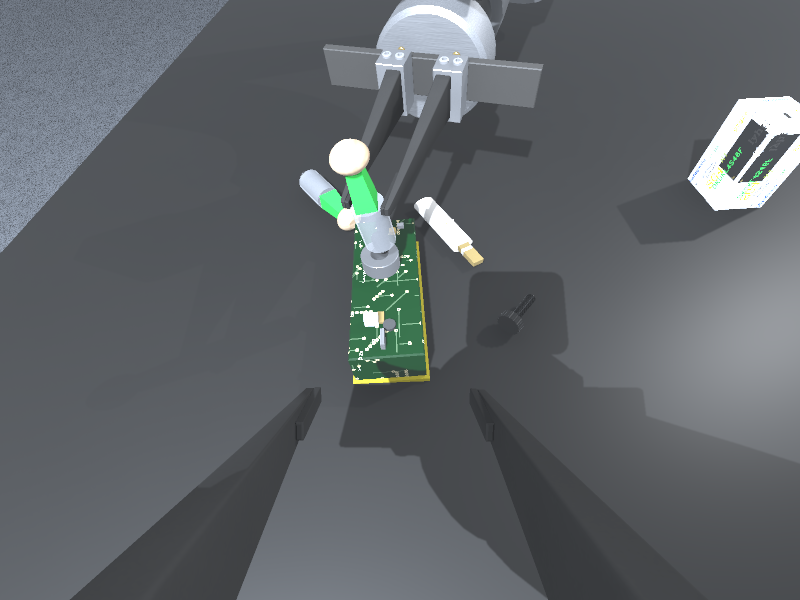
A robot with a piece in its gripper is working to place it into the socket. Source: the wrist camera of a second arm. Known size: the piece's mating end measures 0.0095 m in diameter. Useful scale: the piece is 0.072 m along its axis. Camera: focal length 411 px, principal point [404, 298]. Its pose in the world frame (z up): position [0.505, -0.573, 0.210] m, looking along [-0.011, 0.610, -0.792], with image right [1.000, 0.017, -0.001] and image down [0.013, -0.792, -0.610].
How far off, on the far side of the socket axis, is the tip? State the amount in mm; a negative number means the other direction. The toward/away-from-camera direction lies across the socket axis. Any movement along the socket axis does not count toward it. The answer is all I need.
-0.5
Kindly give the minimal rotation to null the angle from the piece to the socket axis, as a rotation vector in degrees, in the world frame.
[-5, 7, 0]
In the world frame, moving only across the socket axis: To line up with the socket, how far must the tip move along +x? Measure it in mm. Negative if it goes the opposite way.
-3.1
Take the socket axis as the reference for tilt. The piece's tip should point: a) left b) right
a
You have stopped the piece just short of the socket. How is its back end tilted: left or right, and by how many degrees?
Left, 7°
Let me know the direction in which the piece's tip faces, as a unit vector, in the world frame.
[0.19, 0.09, -0.98]
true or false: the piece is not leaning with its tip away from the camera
false
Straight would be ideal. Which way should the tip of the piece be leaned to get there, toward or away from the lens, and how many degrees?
Toward the lens, 3°
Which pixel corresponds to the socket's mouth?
[379, 253]
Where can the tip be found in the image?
[384, 250]
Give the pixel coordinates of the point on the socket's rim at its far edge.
[378, 247]
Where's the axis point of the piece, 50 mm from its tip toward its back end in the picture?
[359, 183]
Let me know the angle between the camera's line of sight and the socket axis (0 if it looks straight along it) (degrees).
44°
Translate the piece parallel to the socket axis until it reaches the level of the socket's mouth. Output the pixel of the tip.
[384, 253]
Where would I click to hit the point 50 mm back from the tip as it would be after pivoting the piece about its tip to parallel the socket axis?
[371, 176]
